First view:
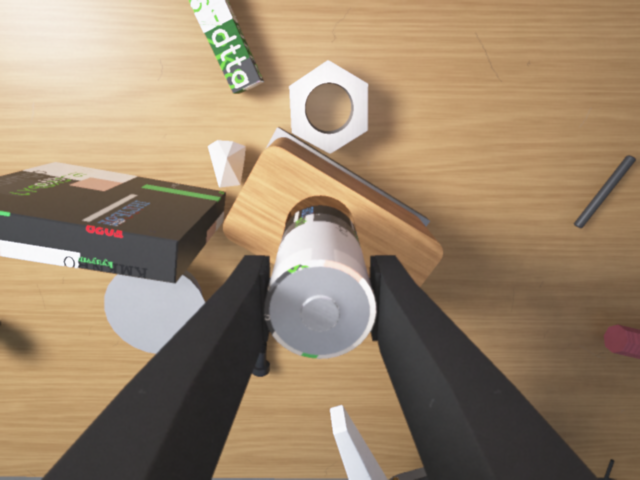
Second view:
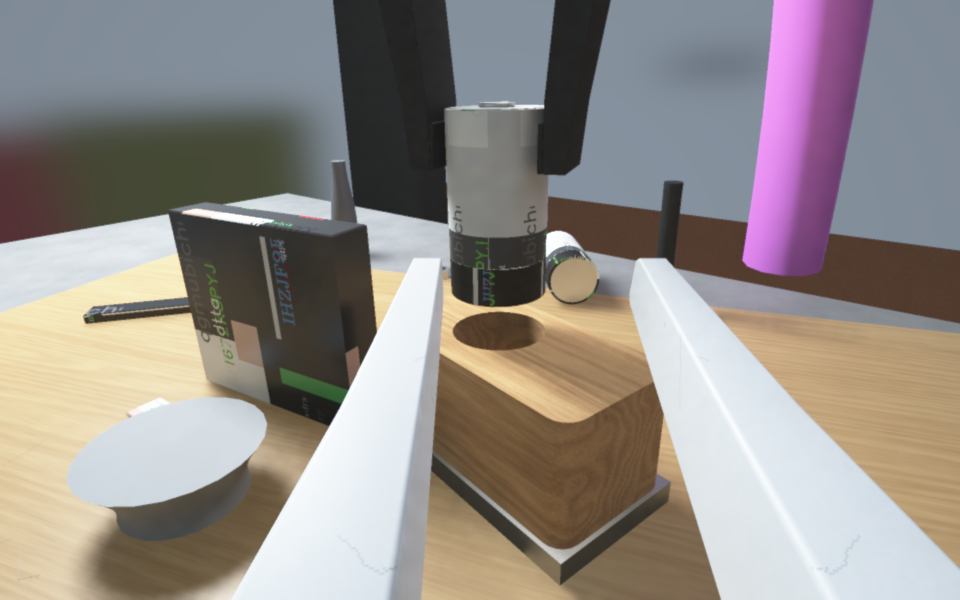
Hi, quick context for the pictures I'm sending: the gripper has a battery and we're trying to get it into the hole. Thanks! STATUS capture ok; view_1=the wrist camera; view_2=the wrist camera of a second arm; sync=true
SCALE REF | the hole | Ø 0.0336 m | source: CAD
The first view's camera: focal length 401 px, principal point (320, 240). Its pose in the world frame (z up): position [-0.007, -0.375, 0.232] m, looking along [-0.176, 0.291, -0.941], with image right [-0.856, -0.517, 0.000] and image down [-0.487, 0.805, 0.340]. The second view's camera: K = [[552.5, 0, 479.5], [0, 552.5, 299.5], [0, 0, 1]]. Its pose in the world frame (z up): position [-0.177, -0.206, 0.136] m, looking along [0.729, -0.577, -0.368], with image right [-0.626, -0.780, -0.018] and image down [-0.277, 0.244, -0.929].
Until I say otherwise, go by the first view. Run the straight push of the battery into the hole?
Yes. It's lined up and straight, so guide it straight in.
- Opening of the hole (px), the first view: (320, 229)
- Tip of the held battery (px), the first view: (319, 241)
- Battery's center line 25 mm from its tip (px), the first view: (319, 264)
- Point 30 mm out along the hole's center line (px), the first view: (320, 253)
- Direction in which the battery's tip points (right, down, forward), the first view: [0.00, -0.34, 0.94]
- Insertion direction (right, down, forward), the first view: [0.00, -0.34, 0.94]
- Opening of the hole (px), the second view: (498, 329)
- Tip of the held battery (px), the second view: (498, 290)
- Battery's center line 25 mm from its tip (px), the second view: (497, 220)
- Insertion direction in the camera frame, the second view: [0.02, 0.93, 0.37]
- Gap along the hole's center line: 15.2 mm
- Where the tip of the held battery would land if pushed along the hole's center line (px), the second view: (498, 329)
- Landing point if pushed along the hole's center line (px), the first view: (319, 230)
